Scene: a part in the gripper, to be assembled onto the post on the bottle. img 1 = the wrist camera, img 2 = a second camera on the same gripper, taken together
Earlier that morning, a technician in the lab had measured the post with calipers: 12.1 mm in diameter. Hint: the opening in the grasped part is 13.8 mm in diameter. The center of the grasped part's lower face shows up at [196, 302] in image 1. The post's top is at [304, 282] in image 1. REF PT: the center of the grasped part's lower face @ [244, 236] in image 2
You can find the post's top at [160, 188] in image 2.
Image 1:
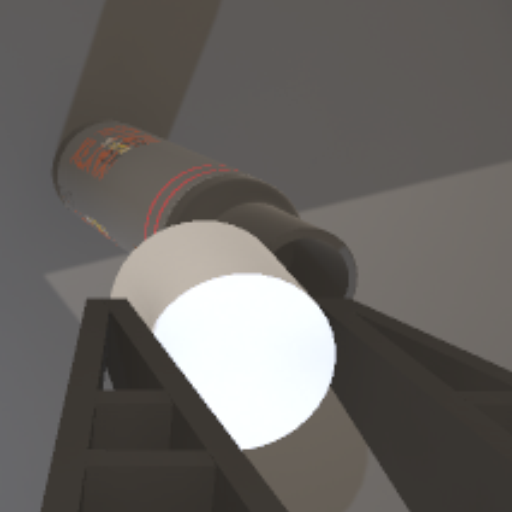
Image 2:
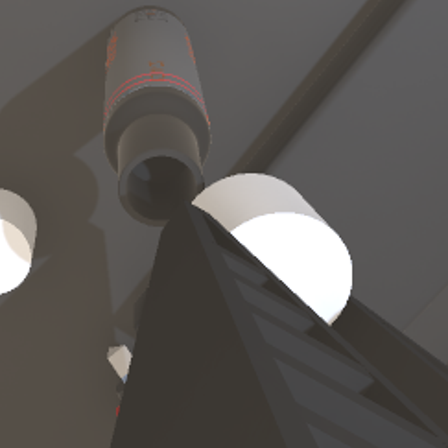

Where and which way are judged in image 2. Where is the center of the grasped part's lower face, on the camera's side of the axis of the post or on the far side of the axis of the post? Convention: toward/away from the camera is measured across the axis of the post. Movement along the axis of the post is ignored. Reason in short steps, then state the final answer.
Image 2: leading end at [244, 236], post at [160, 188]
Image 1: leading end at [196, 302], post at [304, 282]
Let g be the gap along the axis, d the offset away from image 2's camera, and s the offset to the right in image 2
s ≈ 10.2 mm
In image 2 it looks 7.6 mm out along the axis: 0.37 g + 0.93 d - 0.08 s = 7.6
In image 1 it looks -8.4 mm out along the axis: 0.44 g - 0.86 d - 0.26 s = -8.4
Solving: g = 2.6 mm, d = 8.0 mm
So: far side

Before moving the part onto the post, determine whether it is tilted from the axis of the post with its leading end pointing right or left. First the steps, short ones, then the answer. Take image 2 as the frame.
Leading end at [244, 236]
10 mm back along its center line: [263, 262]
If it were straight, that would be at [252, 266]
The difference has a component of 11.7 px right
At about 7.94 px/mm, that's 11.7 / 7.94 = 1.5 mm
Its tail end leans asin(1.5 / 10) = 9° that way, so its leading end points left
So: left
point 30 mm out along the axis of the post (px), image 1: [441, 358]
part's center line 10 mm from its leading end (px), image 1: [220, 337]
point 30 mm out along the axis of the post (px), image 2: [169, 282]
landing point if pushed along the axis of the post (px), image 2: [242, 228]
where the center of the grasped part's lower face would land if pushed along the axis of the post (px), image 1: [187, 296]

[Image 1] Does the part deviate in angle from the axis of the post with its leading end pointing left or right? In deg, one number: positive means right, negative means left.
5

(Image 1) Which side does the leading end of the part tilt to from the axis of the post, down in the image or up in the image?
up

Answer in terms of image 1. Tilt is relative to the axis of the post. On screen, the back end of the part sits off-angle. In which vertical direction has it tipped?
Down
